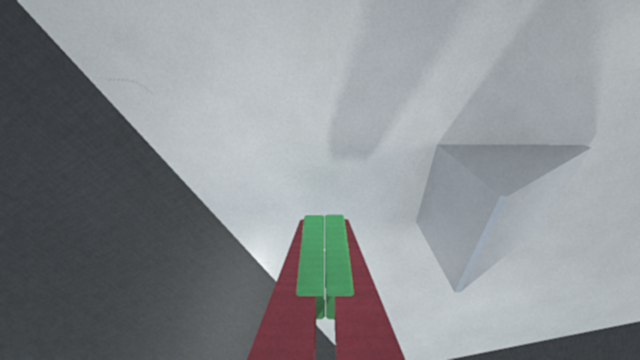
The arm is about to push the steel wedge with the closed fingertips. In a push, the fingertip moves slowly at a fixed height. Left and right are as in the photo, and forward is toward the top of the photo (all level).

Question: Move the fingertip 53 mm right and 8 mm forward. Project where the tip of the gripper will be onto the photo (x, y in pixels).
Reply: (462, 209)

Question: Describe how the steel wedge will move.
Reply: It slides along with almost no turn.

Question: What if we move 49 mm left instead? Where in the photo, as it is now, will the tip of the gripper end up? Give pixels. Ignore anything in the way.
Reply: (203, 225)

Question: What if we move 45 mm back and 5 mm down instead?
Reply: (323, 286)

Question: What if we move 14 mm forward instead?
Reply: (325, 197)

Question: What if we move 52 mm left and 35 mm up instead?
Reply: (132, 311)

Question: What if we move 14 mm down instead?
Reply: (323, 205)

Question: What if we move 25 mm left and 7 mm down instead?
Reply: (265, 214)
